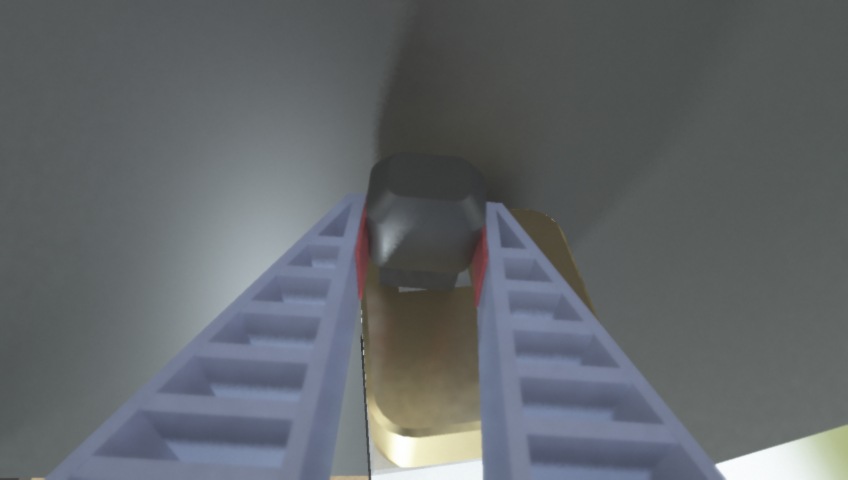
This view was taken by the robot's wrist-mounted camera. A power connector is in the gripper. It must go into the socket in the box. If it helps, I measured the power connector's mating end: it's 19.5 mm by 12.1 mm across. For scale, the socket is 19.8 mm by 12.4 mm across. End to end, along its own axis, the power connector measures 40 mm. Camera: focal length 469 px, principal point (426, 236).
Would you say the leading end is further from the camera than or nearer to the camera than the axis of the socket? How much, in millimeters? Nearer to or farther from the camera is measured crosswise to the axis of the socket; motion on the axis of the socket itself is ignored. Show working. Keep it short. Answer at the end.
Leading end at (417, 268), socket at (432, 269)
Gap along the axis ≈ 2.9 mm
Pushed straight in, it lands at (417, 274)
Its miss has a component of 5.9 px nearer to the camera
Scale that way ≈ 3.0 px/mm
Offset = 5.9 / 3.0 = 2.0 mm
=> 2.0 mm nearer
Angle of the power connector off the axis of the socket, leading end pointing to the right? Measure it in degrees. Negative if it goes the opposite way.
-1
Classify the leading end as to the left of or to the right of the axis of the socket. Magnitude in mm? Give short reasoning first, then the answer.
Leading end at (417, 268), socket at (432, 269)
Gap along the axis ≈ 2.9 mm
Pushed straight in, it lands at (417, 274)
Its miss has a component of 14.4 px to the left
Scale that way ≈ 3.63 px/mm
Offset = 14.4 / 3.63 = 4.0 mm
=> 4.0 mm left
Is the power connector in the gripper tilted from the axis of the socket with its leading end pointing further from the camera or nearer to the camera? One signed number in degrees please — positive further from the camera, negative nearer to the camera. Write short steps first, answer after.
If it were straight, the power connector would be seen about 35° from end-on
It's seen about 27° from end-on
Its rear end leans 35 - 27 = 8° nearer to the camera, so its leading end points further from the camera
=> 8
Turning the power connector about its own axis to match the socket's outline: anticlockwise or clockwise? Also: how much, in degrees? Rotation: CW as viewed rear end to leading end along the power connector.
11° anticlockwise
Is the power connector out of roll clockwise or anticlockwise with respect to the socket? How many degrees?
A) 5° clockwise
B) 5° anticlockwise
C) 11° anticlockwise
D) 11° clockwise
D
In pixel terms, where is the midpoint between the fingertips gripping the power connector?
(423, 223)
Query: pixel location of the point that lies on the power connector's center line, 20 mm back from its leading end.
(422, 229)
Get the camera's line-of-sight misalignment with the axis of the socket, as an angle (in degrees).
35
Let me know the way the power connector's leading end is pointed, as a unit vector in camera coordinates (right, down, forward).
[-0.07, 0.50, 0.86]
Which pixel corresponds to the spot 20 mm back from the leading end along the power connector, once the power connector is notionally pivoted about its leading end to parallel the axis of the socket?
(422, 219)
